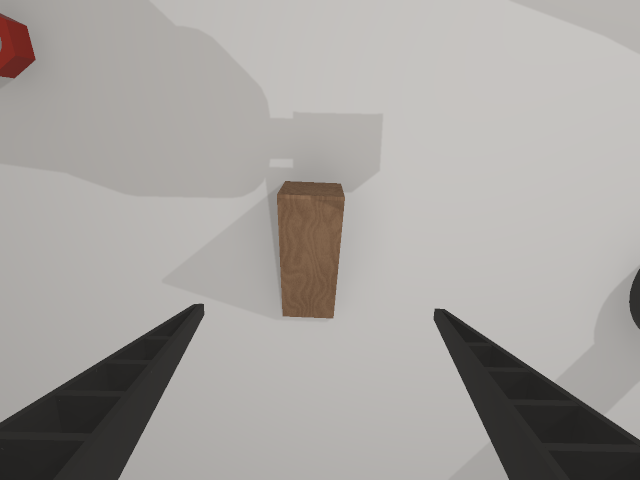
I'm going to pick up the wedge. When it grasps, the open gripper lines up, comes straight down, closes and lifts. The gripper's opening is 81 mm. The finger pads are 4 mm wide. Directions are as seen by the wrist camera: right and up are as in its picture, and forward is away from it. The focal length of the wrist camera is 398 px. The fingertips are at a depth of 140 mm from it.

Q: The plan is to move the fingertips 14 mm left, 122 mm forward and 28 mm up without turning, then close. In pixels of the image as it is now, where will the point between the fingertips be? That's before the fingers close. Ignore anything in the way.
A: [298, 236]

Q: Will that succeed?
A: Yes
